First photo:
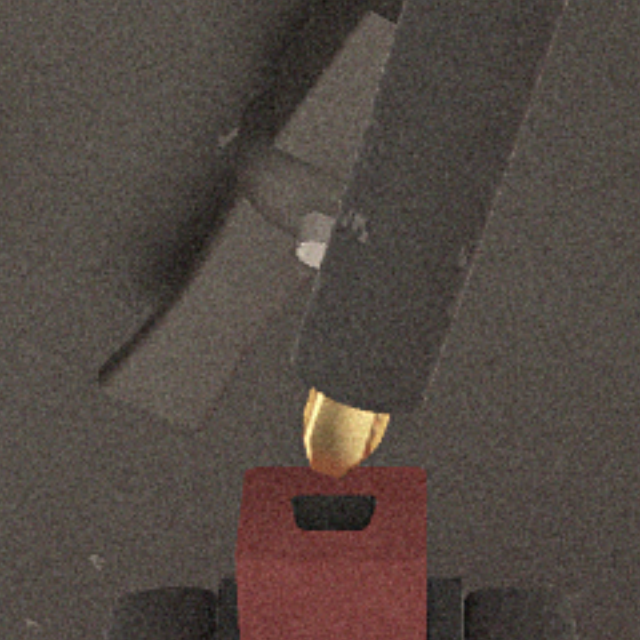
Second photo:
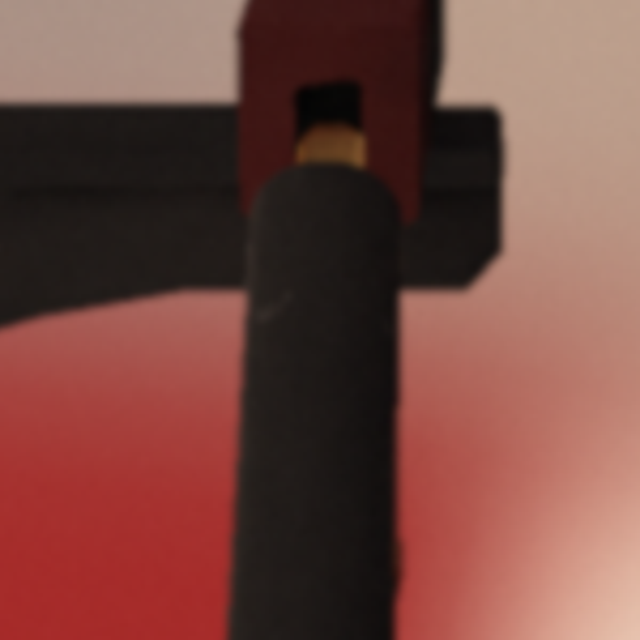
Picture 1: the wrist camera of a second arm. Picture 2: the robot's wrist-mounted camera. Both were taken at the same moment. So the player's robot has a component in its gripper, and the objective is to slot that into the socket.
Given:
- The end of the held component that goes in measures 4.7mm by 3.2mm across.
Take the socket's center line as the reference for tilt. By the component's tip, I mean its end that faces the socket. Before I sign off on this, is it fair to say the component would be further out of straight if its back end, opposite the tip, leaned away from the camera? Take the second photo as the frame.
Yes

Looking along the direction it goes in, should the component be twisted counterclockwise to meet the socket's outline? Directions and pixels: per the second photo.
Yes.

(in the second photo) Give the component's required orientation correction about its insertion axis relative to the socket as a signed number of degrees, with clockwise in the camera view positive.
-9°

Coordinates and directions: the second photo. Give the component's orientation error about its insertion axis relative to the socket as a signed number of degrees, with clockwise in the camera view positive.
9°

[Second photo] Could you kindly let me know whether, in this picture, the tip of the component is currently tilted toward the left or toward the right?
The tip is tilted toward the left.

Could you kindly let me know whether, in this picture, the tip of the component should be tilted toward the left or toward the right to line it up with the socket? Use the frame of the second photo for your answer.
The tip should be tilted toward the right.
